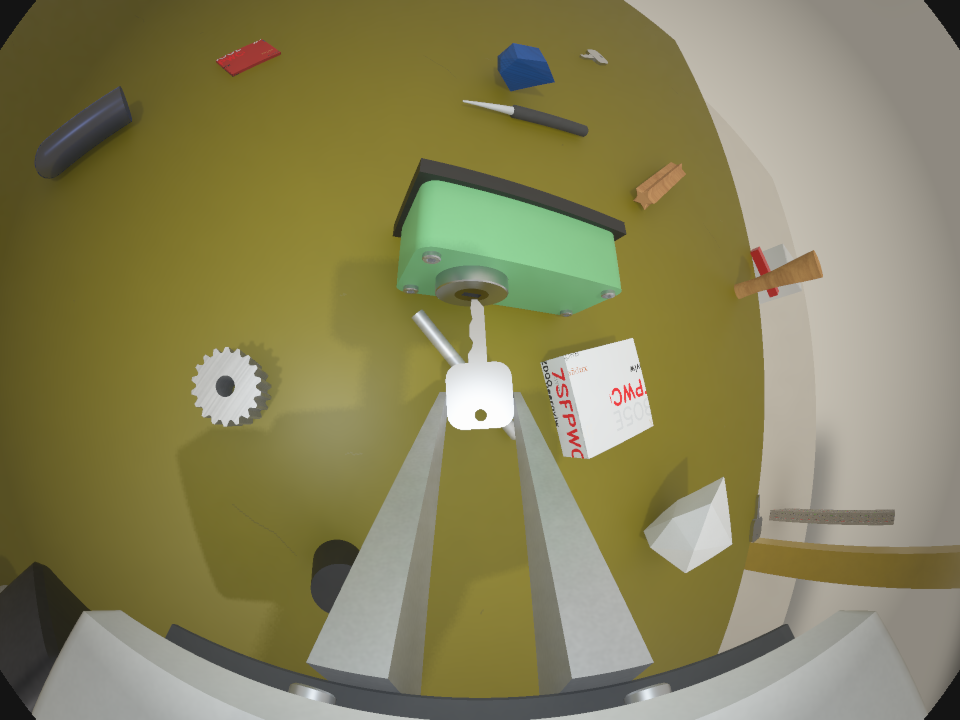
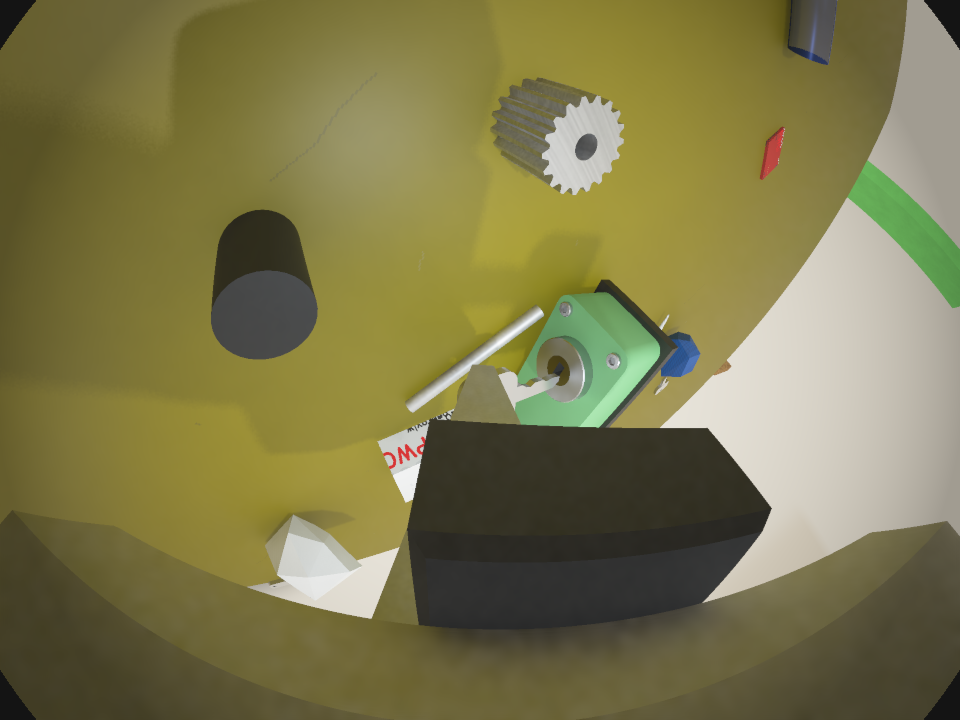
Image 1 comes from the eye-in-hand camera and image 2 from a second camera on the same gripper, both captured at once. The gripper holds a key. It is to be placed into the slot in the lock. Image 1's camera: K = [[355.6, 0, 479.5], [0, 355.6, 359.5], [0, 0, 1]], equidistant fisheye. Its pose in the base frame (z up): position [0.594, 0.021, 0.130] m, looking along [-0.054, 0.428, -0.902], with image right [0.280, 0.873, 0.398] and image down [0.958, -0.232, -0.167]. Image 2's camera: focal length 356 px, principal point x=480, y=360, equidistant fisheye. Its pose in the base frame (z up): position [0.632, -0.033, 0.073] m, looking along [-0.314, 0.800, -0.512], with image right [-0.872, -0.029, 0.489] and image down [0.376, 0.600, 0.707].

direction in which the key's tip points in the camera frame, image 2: [0.82, -0.23, 0.53]
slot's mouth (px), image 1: x=471, y=294
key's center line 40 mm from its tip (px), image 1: x=481, y=419
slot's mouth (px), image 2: x=558, y=370
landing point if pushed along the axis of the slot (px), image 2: x=562, y=375
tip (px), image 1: x=474, y=300

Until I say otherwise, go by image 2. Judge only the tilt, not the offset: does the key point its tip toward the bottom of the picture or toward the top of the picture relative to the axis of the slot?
up

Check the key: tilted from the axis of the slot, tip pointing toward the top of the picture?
yes
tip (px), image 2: x=556, y=376
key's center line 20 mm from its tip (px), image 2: x=516, y=392
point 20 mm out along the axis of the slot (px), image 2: x=519, y=381
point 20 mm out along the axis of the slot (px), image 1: x=471, y=350
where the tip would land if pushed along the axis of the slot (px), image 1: x=474, y=292

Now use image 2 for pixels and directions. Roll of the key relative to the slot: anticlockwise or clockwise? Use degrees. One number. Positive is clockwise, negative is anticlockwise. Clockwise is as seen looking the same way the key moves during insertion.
-23

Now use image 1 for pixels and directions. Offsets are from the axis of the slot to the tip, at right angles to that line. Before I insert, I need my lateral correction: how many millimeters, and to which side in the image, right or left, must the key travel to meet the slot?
1 mm, left

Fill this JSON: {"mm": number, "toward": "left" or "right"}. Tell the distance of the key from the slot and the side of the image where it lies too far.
{"mm": 1, "toward": "right"}
